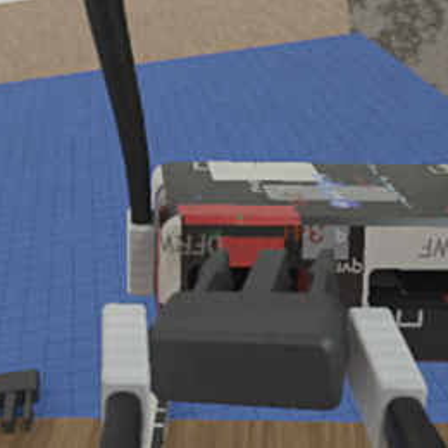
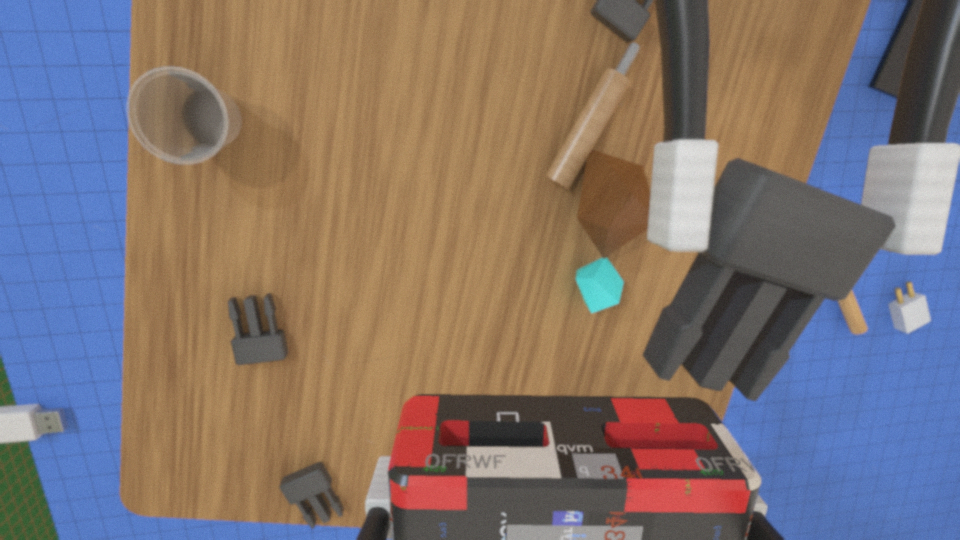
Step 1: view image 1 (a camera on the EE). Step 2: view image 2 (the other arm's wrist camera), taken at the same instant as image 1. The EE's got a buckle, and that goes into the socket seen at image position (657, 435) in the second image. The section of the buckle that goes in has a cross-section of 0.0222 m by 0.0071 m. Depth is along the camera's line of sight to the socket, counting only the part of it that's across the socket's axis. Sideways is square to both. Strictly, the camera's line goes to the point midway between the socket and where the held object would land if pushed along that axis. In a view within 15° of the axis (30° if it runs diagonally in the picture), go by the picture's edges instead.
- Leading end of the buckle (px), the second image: [698, 377]
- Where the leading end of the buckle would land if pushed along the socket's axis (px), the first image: [253, 216]
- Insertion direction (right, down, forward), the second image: [-0.01, 0.94, 0.35]

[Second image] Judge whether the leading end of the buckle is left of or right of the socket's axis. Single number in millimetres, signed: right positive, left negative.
+5.4

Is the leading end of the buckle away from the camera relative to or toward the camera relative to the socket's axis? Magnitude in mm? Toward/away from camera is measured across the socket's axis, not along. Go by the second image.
Toward, 13.4 mm

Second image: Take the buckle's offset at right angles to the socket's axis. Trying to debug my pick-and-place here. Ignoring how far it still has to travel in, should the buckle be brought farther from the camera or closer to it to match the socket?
Farther
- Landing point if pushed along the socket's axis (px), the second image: [677, 485]
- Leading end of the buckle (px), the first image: [276, 268]

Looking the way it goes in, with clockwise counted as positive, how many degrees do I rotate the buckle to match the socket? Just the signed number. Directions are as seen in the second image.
+8
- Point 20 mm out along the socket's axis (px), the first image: [264, 338]
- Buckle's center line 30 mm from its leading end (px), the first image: [244, 352]
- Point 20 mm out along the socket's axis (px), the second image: [671, 355]
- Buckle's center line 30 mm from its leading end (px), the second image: [793, 221]
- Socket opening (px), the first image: [247, 287]

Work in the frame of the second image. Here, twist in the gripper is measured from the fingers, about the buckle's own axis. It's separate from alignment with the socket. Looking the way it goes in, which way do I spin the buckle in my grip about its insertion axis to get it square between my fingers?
Clockwise
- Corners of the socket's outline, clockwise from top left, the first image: [188, 265], [307, 267], [306, 308], [187, 307]

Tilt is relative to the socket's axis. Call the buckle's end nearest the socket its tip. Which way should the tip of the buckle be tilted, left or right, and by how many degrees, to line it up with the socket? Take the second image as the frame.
Right, 17 degrees

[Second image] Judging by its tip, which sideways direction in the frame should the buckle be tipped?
Right
